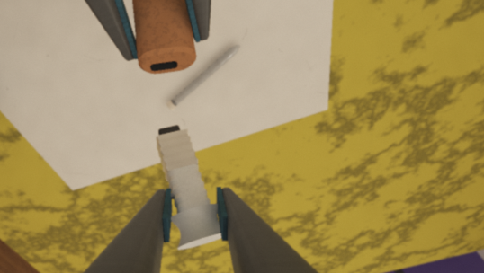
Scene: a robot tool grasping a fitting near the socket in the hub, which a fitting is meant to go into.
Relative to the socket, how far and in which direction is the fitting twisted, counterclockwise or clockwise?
It's twisted 7° clockwise.
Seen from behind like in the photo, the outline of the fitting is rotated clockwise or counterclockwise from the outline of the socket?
clockwise
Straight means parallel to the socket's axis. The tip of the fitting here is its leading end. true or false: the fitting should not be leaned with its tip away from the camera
true
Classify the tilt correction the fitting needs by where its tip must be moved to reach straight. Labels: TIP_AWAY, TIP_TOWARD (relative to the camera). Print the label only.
TIP_TOWARD
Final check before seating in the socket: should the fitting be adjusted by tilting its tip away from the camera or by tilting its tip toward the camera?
It should be adjusted by tilting its tip 4° toward the camera.
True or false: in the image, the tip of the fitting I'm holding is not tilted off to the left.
False
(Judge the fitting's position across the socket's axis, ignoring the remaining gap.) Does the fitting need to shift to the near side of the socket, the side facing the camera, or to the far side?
near
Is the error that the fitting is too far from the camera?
Yes
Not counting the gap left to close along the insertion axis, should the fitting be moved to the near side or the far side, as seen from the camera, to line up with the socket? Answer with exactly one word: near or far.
near
